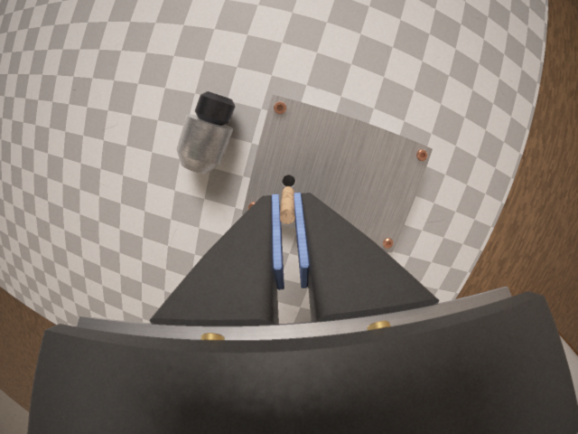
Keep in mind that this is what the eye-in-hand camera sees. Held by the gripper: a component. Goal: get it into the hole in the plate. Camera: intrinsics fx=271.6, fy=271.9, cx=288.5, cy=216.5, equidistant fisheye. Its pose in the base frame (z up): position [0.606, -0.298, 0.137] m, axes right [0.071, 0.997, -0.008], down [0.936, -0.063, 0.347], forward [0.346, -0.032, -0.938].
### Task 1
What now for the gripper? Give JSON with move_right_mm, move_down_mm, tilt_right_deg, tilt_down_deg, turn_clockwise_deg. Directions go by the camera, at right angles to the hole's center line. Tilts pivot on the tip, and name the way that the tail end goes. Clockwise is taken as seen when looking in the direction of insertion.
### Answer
{"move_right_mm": 0.0, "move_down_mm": 0.2, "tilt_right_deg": 0, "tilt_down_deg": -1, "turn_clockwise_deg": 0}

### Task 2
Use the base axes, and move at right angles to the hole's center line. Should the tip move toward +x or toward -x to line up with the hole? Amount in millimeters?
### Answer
+x, 0.2 mm

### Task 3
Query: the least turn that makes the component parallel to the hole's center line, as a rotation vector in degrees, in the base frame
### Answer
[0, -1, 0]

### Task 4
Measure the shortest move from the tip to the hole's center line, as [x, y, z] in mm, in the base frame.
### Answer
[0.2, 0.0, 0.0]

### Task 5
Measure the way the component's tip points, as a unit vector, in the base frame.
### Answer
[-0.01, 0.00, -1.00]

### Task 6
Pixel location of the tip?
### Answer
[288, 192]

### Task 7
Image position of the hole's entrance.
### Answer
[288, 181]

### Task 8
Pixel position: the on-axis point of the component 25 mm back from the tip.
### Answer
[287, 212]

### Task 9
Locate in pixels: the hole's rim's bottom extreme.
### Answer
[288, 187]

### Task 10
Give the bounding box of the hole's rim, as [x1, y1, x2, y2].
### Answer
[282, 175, 295, 187]

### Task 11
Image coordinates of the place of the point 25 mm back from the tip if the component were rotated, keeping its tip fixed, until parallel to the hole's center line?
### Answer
[287, 211]

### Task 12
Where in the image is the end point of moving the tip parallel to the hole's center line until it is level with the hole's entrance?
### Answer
[288, 181]

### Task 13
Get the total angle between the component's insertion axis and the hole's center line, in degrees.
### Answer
0.7°
